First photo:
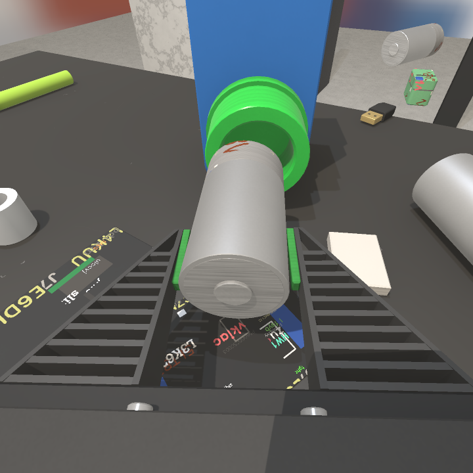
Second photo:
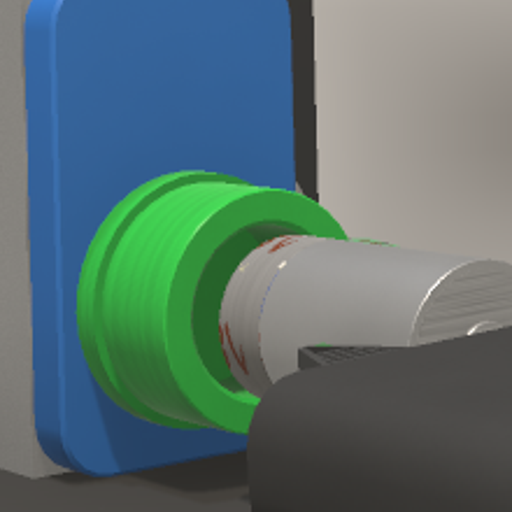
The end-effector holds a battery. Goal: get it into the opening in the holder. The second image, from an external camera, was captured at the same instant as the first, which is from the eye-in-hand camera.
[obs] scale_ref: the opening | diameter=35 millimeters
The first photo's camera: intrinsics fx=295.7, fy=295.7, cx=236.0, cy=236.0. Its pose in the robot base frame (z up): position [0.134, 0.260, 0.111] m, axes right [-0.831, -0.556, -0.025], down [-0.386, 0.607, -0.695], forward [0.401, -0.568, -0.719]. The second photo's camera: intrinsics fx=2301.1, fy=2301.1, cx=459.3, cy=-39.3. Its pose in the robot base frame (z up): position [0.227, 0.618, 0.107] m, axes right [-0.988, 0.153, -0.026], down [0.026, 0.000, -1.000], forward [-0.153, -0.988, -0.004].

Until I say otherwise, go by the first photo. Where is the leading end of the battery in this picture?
(245, 174)

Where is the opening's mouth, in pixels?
(256, 158)

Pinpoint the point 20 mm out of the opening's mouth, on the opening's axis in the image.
(257, 183)

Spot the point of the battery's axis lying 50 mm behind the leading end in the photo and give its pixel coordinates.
(236, 262)

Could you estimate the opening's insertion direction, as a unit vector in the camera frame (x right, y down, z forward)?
[0.04, -0.72, 0.69]

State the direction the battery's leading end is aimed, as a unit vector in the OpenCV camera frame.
[0.08, -0.71, 0.70]

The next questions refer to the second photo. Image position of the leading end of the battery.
(289, 318)

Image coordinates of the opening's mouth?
(267, 311)

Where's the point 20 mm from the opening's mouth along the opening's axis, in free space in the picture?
(327, 322)

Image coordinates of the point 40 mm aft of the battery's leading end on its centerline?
(411, 340)

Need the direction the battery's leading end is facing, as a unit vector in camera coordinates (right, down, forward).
[-0.62, 0.02, 0.79]

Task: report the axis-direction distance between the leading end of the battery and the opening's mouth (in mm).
14.6 mm

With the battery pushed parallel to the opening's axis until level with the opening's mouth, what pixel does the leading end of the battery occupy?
(246, 311)

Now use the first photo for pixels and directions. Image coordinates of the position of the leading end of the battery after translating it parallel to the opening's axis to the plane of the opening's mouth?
(245, 157)

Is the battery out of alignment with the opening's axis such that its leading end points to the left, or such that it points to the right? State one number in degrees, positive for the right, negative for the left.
2

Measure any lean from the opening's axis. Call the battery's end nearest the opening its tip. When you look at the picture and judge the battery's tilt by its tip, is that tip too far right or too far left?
The tip is too far right.

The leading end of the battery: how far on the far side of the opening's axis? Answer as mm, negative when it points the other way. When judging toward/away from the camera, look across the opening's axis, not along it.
-0.8

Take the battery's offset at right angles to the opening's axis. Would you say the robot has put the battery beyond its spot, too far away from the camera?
No

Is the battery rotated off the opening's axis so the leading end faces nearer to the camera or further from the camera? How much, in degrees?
further, 1°

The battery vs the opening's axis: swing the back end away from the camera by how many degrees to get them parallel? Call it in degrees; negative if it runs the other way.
1

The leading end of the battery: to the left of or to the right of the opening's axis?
left

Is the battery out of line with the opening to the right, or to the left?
left
